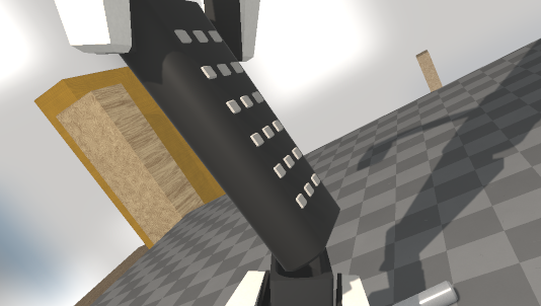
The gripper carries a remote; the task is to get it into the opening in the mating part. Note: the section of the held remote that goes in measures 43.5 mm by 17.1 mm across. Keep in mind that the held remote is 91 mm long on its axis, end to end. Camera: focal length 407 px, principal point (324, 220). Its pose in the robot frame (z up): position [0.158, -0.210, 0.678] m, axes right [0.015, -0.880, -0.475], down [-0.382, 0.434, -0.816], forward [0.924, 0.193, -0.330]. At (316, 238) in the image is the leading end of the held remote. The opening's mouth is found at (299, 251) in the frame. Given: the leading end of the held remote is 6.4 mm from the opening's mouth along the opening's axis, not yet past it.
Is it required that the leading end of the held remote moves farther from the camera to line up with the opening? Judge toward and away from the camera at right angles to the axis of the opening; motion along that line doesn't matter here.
Yes
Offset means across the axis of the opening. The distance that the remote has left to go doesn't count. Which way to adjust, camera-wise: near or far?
Far.
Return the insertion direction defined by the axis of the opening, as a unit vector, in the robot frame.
[-0.06, 0.48, -0.87]
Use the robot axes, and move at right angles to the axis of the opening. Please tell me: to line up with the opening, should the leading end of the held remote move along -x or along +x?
+x
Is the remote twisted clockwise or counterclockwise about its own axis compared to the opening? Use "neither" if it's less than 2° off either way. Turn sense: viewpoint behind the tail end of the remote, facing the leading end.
Clockwise
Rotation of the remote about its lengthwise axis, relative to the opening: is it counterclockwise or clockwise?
Clockwise
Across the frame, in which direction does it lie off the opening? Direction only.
right
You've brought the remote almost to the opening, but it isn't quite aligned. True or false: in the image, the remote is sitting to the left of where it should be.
False
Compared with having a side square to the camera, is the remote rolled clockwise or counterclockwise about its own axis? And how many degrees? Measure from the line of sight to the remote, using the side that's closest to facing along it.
25.6° clockwise
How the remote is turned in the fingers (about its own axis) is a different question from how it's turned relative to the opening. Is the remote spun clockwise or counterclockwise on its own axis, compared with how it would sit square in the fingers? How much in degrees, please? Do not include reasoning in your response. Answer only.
9.3° counterclockwise
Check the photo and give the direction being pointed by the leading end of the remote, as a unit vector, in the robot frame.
[-0.07, -0.11, -0.99]
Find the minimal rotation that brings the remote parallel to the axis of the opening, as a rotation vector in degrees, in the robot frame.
[35, 0, -3]
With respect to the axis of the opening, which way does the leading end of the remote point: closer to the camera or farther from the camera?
Closer
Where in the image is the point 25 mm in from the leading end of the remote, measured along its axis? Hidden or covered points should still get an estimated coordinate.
(276, 183)
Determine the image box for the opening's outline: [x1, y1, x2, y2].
[275, 231, 326, 277]
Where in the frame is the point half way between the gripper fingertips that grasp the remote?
(178, 57)
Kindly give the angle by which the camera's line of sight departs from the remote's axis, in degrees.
74.9
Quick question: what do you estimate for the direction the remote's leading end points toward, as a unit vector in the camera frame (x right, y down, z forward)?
[0.56, 0.79, 0.24]
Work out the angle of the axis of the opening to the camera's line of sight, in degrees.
66.8
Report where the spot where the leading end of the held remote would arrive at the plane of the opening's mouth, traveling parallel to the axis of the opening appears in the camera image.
(316, 254)
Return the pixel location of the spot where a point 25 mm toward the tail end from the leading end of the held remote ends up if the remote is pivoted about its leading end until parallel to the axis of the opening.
(316, 172)
